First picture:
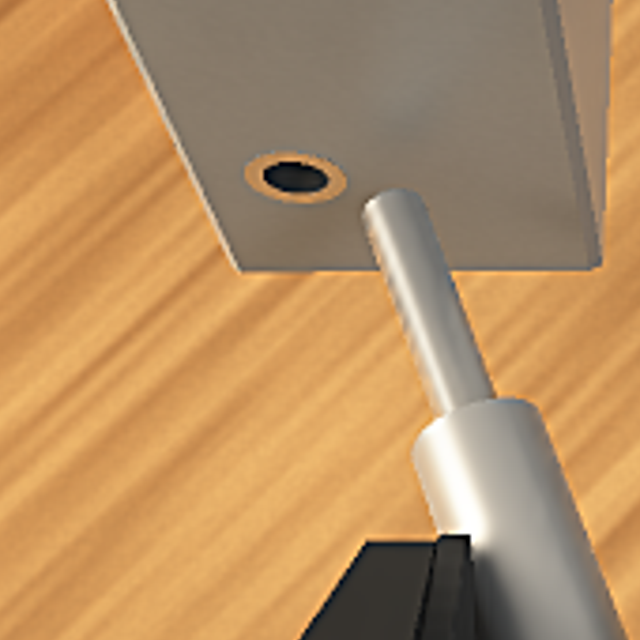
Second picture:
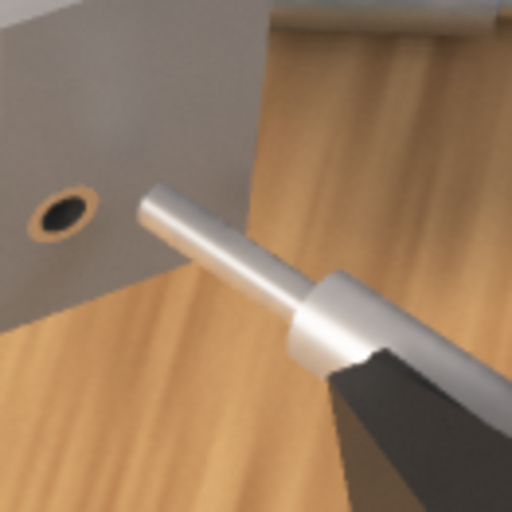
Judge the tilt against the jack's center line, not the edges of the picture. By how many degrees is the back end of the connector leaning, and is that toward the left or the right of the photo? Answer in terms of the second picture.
21°, toward the right.
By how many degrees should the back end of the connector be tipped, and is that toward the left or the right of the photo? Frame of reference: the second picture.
21°, toward the left.
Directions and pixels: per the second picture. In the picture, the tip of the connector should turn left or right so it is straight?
right
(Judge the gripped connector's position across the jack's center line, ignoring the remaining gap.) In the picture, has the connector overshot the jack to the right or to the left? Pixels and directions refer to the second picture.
It has overshot to the right.
